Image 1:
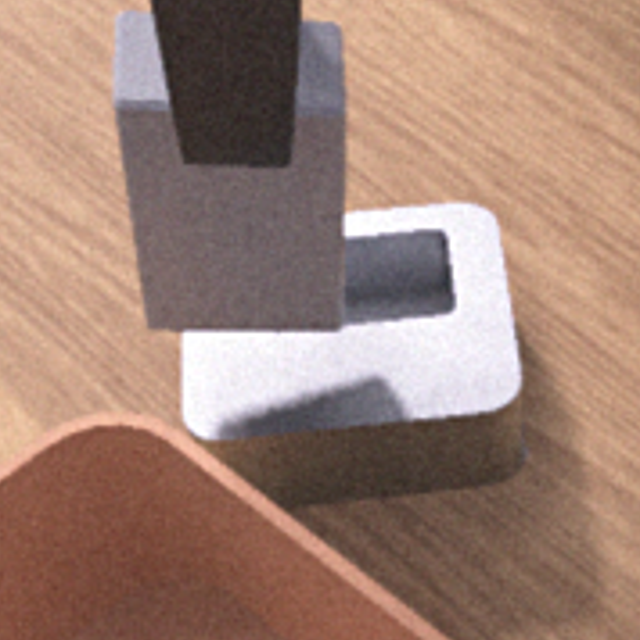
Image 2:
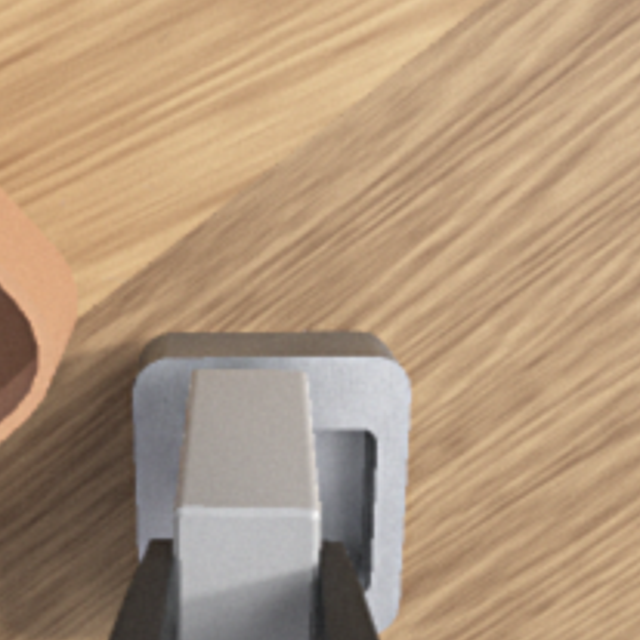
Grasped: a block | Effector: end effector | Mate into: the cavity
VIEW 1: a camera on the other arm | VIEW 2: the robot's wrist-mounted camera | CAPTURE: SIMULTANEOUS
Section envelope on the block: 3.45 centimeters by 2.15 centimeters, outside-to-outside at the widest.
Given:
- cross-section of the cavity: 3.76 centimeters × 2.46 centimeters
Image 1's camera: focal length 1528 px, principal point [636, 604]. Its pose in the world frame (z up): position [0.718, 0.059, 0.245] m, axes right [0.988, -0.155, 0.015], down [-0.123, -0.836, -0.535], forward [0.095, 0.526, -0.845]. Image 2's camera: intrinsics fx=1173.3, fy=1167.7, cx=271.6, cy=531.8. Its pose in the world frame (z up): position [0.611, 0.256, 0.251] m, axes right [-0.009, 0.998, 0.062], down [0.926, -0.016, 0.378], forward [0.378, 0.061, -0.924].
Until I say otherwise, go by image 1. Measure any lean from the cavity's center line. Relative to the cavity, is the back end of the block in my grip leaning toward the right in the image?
Yes
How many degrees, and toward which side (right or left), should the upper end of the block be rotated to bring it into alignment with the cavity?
8° to the left
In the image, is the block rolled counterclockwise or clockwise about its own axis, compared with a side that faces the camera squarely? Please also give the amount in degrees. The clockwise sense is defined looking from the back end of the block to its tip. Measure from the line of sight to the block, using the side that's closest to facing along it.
Clockwise, 2 degrees
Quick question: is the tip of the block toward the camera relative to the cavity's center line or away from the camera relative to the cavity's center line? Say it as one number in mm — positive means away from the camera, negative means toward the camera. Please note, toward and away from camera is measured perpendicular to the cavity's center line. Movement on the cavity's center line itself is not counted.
-12.4
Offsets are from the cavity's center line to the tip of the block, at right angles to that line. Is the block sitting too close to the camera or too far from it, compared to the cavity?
Too close
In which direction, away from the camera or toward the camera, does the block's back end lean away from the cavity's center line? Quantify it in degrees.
Toward, 4 degrees
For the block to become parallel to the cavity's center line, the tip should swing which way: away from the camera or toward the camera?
Toward
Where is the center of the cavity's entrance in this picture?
[357, 279]
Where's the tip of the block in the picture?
[245, 290]
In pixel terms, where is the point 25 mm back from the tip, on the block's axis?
[239, 190]
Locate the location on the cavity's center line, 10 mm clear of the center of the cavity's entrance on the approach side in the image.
[350, 242]
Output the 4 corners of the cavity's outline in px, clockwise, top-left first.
[260, 244], [447, 226], [458, 314], [263, 335]
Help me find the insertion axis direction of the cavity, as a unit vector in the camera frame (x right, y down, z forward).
[-0.02, 0.53, 0.85]
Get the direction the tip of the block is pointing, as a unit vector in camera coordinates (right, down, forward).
[-0.17, 0.50, 0.85]
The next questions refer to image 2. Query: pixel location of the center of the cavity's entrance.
[316, 515]
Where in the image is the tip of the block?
[248, 451]
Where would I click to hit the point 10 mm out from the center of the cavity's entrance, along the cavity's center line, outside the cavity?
[320, 533]
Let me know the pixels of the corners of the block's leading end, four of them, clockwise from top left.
[195, 371], [302, 373], [296, 525], [197, 523]
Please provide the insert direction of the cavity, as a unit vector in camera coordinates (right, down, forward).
[-0.06, -0.38, 0.92]
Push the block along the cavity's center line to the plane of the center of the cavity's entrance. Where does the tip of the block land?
[244, 427]
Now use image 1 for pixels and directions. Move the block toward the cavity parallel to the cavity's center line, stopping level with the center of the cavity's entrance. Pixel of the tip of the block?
[261, 345]
